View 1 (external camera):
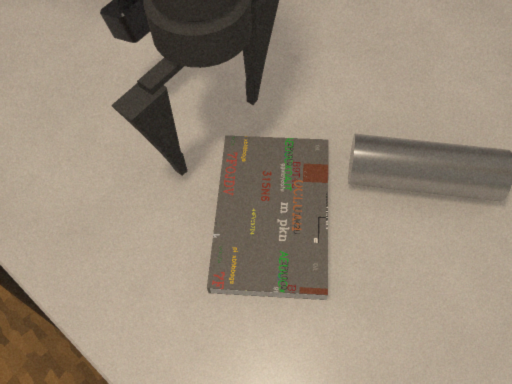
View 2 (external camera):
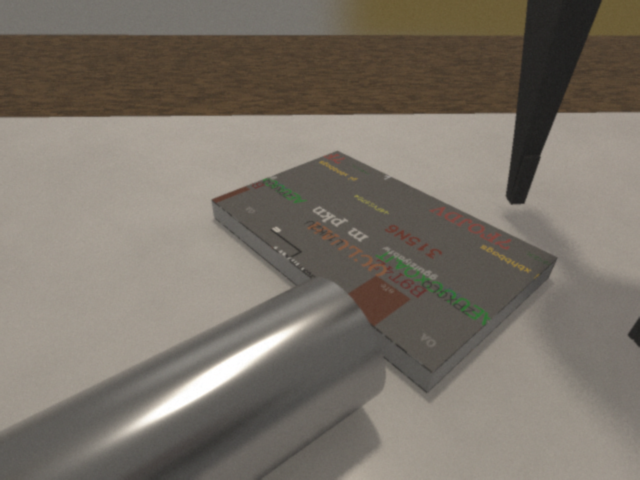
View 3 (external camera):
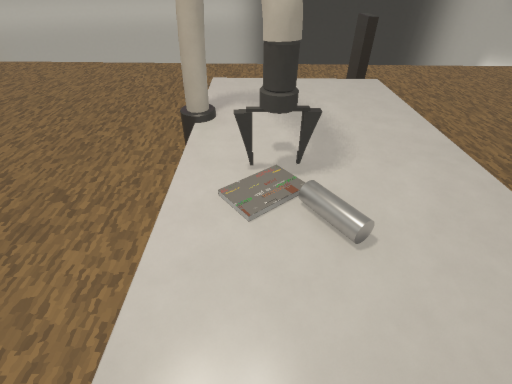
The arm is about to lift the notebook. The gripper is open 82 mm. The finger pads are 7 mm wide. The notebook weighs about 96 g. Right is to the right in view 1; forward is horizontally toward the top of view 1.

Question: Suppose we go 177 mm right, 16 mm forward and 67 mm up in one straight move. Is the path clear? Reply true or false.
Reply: true
